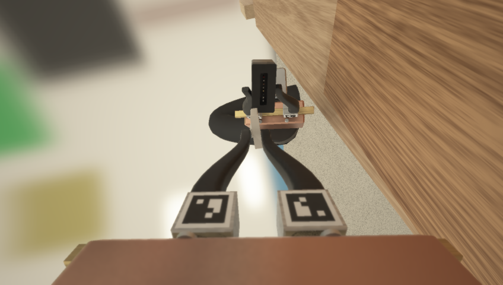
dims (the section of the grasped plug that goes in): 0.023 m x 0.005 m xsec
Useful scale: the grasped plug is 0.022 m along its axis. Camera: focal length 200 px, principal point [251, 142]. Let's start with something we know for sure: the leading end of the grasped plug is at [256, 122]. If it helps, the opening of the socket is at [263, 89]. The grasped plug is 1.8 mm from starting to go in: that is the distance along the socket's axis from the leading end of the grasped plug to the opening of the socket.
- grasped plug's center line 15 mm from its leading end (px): [256, 129]
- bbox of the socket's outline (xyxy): [259, 73, 267, 105]
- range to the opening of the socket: 15.2 cm
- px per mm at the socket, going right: 1.4
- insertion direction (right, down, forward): [-0.01, -0.48, 0.88]
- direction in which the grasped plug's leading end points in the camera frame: [0.01, -0.41, 0.91]
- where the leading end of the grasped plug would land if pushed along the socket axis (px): [256, 121]
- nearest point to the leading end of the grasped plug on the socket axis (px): [263, 90]
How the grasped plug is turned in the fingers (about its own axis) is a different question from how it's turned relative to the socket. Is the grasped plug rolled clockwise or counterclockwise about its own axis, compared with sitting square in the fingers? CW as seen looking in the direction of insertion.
counterclockwise
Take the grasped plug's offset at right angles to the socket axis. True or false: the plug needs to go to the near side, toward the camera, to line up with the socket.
True
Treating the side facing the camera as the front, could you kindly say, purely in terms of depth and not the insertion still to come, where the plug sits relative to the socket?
Behind it
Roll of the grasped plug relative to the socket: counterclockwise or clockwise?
counterclockwise
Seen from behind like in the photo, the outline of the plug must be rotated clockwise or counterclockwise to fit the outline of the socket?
clockwise
